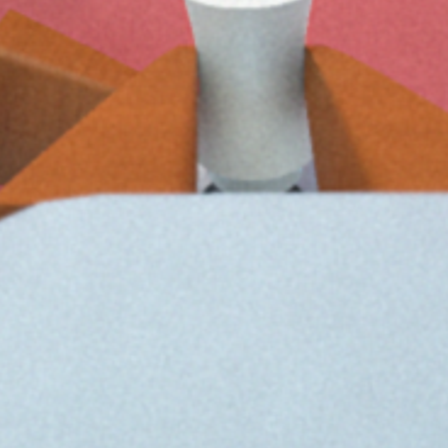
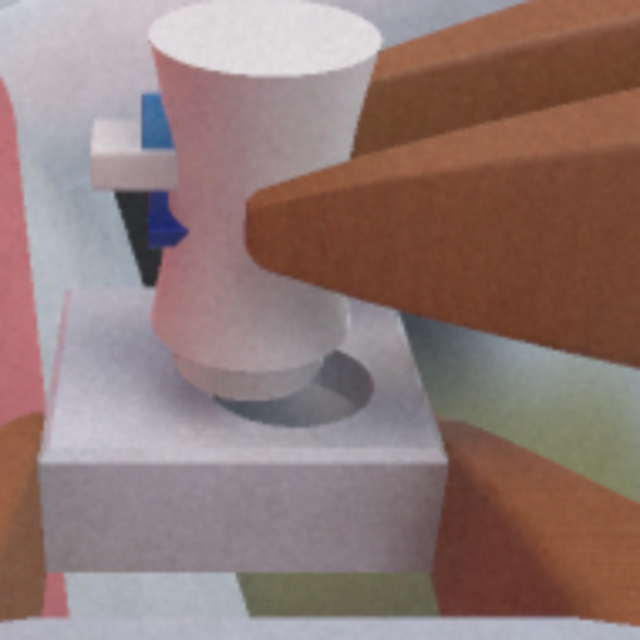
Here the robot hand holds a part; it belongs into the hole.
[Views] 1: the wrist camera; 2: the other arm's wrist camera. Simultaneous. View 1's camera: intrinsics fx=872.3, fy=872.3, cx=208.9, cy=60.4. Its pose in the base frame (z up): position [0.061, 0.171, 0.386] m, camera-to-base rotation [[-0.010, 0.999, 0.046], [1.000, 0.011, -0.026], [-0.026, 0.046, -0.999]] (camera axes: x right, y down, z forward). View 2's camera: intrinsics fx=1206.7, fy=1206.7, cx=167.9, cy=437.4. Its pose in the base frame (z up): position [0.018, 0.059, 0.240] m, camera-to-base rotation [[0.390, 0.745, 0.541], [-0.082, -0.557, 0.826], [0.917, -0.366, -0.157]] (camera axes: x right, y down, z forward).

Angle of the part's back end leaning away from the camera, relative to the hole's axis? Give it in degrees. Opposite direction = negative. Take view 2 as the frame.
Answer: -3
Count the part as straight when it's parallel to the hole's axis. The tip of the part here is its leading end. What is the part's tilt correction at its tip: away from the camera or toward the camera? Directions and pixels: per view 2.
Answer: The tip needs 3° toward the camera.
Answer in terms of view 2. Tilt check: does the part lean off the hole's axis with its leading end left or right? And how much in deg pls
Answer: Left, 1°
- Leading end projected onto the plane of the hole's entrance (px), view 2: (246, 381)
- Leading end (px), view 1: (255, 173)
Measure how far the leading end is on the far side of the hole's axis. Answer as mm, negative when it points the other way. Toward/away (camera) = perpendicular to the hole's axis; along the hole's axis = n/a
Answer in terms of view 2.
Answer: -0.6
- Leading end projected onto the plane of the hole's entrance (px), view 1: (254, 186)
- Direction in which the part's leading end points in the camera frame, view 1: [0.05, 0.90, 0.43]
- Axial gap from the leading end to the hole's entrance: 2.8 mm
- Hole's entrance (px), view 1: (253, 202)
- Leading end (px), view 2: (247, 360)
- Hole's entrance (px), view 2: (289, 381)
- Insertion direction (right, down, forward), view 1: [0.00, 0.90, 0.43]
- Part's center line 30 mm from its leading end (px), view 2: (261, 102)
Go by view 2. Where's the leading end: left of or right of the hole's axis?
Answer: Left
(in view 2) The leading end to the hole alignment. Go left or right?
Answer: Right
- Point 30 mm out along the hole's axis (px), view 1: (257, 47)
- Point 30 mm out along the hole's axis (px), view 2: (306, 124)
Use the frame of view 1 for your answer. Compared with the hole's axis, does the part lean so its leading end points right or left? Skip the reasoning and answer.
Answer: Right
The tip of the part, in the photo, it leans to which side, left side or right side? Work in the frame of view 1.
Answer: right
